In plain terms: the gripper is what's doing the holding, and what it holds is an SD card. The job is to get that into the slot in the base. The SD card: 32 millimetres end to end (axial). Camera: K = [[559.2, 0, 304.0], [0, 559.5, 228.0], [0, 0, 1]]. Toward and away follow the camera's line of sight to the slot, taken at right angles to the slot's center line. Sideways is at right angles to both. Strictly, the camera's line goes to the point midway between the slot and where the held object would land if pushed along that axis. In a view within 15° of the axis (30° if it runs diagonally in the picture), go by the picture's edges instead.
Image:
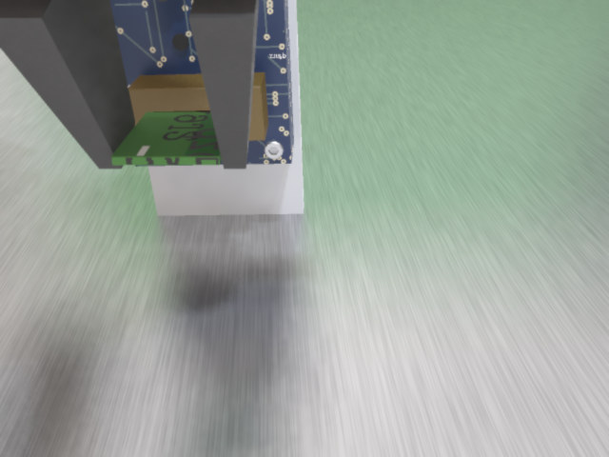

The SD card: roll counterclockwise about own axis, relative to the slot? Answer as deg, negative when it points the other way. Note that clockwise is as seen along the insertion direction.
-2

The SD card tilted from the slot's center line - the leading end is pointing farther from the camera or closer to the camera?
Farther

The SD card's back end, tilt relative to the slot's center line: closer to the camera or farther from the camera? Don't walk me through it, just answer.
Closer

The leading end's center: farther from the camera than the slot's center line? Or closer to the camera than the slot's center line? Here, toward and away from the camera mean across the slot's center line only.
Closer

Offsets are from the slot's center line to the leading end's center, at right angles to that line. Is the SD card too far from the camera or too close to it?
Too close to the camera, by 3.1 mm.

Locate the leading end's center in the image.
(191, 115)

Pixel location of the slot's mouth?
(196, 115)

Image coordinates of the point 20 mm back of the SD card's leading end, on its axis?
(176, 141)

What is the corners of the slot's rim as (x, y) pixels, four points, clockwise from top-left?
(153, 111), (239, 109), (240, 120), (155, 121)

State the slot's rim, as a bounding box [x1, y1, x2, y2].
[153, 109, 240, 121]

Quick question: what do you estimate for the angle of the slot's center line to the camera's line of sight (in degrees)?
24

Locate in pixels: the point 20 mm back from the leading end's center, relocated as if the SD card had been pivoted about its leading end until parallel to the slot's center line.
(174, 144)

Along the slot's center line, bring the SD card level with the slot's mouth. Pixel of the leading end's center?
(197, 104)
